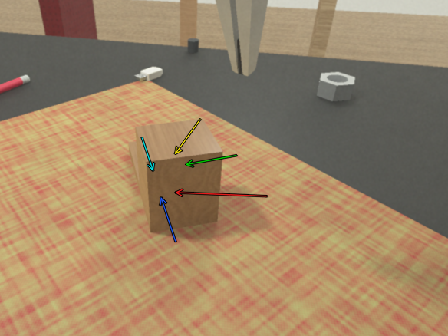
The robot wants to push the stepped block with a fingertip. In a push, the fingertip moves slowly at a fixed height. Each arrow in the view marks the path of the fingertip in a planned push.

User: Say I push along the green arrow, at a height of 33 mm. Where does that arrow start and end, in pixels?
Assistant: From (236, 155) to (186, 164)

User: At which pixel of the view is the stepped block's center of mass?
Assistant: (173, 172)

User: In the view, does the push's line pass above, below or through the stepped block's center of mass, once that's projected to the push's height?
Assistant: Through it

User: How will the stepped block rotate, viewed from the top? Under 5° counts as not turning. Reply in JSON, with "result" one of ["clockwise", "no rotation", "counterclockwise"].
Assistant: {"result": "no rotation"}
